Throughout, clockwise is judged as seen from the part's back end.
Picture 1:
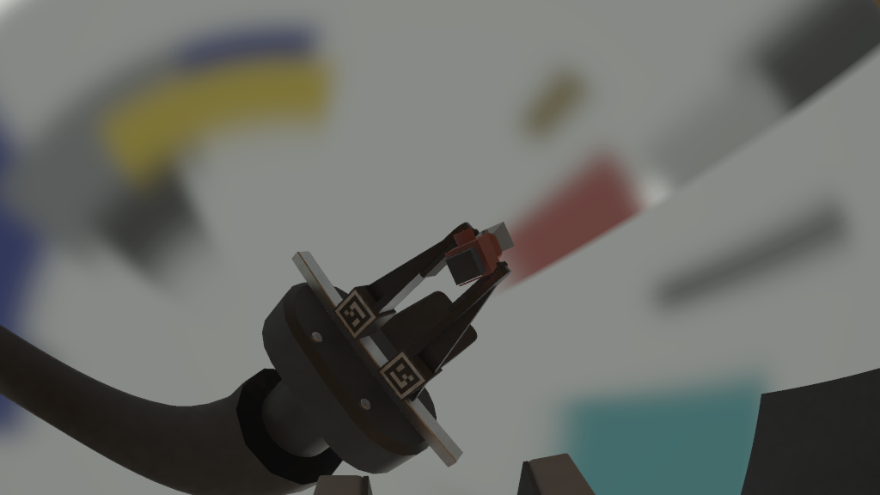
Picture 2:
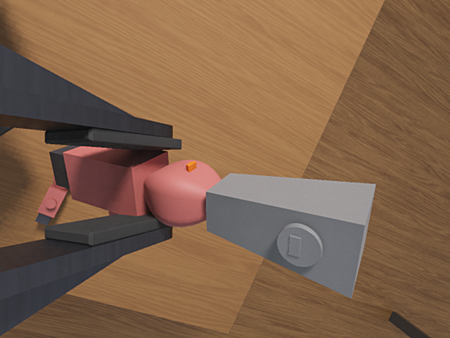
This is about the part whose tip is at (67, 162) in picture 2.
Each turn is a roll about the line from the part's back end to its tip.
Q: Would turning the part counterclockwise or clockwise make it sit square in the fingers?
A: Clockwise
